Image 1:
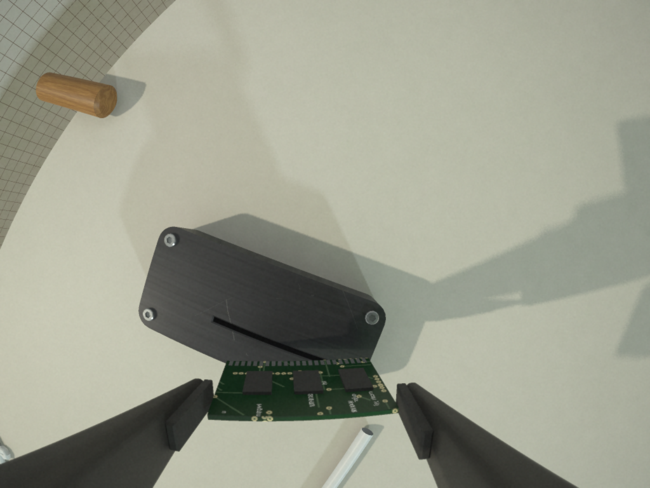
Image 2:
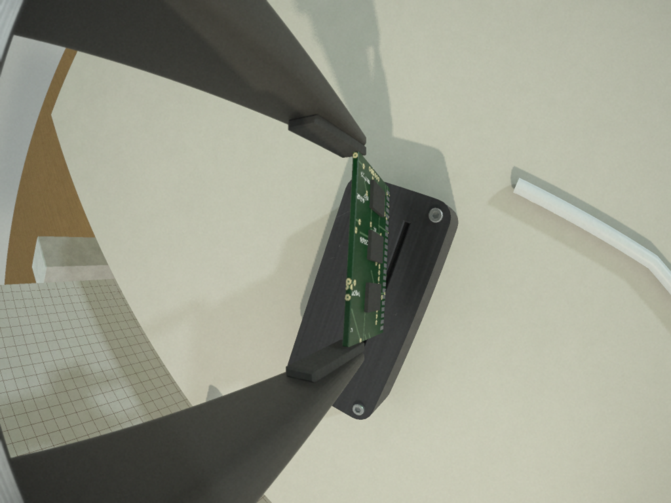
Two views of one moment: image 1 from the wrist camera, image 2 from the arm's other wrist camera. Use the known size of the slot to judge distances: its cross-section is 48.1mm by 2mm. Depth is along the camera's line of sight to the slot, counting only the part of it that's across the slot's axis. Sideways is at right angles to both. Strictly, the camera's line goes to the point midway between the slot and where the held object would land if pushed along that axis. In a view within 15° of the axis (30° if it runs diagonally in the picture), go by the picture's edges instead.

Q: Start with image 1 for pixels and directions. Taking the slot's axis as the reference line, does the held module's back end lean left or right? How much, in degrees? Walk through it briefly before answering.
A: Leading end at (298, 362)
30 mm back along its center line: (303, 410)
If it were straight, that would be at (289, 400)
The difference has a component of 17.0 px right
At about 3.97 px/mm, that's 17.0 / 3.97 = 4.3 mm
Its back end leans asin(4.3 / 30) = 8° that way, so its leading end points left
Answer: 8 degrees right
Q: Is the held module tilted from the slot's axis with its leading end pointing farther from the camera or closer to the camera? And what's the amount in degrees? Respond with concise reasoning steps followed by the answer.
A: Leading end at (298, 362)
30 mm back along its center line: (303, 410)
If it were straight, that would be at (289, 400)
The difference has a component of 4.4 px farther from the camera
At about 3.44 px/mm, that's 4.4 / 3.44 = 1.3 mm
Its back end leans asin(1.3 / 30) = 2° that way, so its leading end points closer to the camera
Answer: 2 degrees closer
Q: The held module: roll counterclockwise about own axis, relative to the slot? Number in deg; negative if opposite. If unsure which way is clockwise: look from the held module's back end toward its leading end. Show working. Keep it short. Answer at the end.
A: Across its leading end, its midline runs from (228, 362) to (366, 359)
Matched to the slot, that would run from (231, 340) to (361, 380)
So it's rolled about 20° counterclockwise
Answer: +20
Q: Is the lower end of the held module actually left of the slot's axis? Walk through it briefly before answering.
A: Leading end at (298, 362), slot at (273, 343)
Gap along the axis ≈ 10.1 mm
Pushed straight in, it lands at (300, 353)
Its miss has a component of 28.8 px right
Scale that way ≈ 2.77 px/mm
Offset = 28.8 / 2.77 = 10.4 mm
Answer: no
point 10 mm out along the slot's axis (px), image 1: (268, 351)
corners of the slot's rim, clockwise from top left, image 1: (214, 317), (336, 363), (334, 368), (212, 321)
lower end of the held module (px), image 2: (384, 259)
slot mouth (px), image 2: (384, 285)
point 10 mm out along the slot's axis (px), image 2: (374, 288)
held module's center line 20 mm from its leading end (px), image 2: (367, 252)
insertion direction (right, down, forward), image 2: [0.45, 0.00, 0.89]
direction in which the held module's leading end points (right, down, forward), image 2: [0.37, 0.11, 0.92]
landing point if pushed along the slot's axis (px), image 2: (394, 258)
